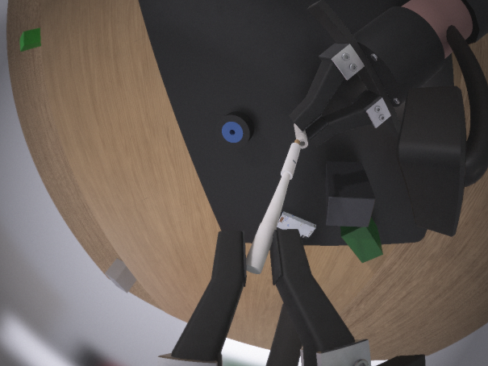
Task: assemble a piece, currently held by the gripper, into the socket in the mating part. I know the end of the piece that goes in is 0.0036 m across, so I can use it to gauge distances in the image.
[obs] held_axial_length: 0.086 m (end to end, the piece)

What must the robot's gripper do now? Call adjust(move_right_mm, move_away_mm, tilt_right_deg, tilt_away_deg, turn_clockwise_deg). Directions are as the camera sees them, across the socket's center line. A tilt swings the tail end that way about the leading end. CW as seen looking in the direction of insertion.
adjust(3.0, 3.3, 13, 6, 0)

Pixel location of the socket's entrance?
x=302, y=144

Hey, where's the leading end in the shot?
x=297, y=141

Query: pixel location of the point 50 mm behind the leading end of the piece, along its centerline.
x=278, y=197

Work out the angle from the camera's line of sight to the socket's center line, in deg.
36 degrees

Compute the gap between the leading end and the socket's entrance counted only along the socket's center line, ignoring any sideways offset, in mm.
1.4 mm

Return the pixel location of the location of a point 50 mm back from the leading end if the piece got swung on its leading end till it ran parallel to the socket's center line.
x=304, y=204

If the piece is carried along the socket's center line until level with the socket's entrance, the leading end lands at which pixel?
x=297, y=140
